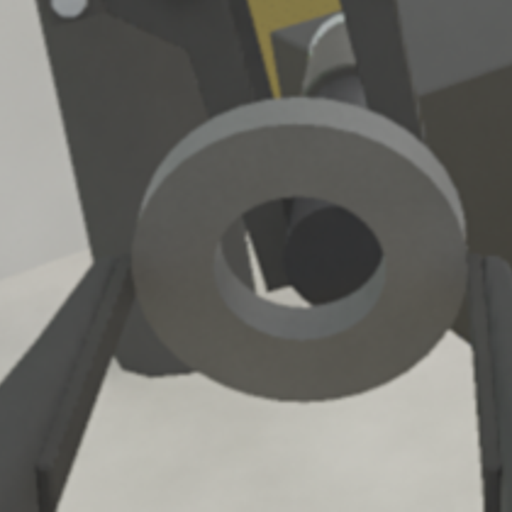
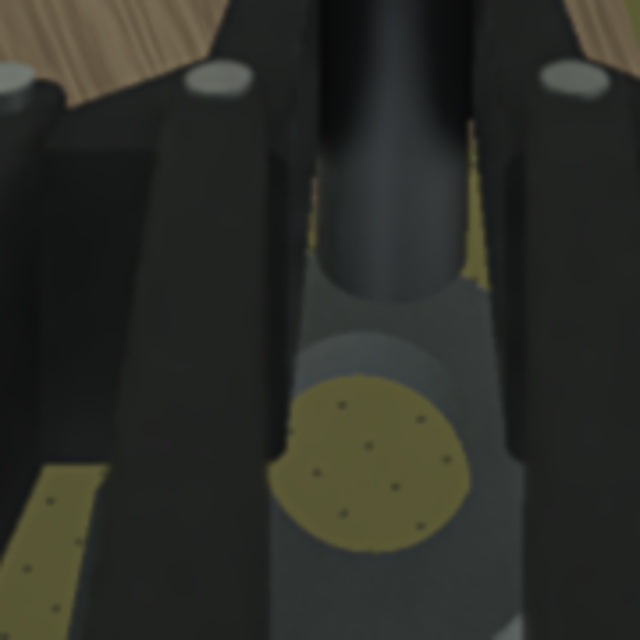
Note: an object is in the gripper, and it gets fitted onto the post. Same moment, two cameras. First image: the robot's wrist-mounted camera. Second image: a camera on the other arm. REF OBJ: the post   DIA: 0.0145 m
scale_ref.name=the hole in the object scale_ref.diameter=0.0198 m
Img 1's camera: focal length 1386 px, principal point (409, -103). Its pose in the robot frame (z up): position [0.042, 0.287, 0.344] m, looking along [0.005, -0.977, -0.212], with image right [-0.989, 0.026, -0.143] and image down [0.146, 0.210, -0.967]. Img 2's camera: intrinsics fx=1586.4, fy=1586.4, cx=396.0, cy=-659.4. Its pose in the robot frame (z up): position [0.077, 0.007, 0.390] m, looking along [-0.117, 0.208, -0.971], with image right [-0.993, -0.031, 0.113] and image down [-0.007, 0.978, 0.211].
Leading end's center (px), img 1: (303, 238)
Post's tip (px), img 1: (339, 259)
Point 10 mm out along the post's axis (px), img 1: (336, 292)
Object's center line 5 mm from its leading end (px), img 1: (300, 264)
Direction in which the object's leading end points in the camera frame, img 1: [-0.01, -0.37, 0.93]
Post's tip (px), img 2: (391, 247)
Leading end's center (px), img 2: (368, 435)
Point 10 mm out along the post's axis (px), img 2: (388, 342)
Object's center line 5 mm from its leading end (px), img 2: (364, 472)
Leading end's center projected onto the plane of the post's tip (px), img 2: (371, 313)
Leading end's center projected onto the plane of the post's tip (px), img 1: (308, 201)
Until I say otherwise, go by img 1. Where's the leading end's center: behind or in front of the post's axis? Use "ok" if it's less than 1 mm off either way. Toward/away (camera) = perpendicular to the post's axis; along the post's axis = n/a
In front
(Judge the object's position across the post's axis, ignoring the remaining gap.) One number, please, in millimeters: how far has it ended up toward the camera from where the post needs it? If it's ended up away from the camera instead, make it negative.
+7.2 mm
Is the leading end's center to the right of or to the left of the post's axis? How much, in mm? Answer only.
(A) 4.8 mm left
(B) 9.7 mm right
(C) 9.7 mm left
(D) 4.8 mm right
A
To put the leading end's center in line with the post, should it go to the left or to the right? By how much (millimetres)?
Right, 4.8 mm
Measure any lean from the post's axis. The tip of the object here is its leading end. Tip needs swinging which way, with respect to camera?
Away from the camera.
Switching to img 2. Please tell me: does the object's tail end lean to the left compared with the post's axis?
Yes
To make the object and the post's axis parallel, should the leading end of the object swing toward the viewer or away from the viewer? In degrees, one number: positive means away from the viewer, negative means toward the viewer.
13.1
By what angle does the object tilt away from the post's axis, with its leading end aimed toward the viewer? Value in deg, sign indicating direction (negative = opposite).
13.1
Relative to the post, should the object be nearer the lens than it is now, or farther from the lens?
Farther
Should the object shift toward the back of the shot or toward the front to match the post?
Toward the back
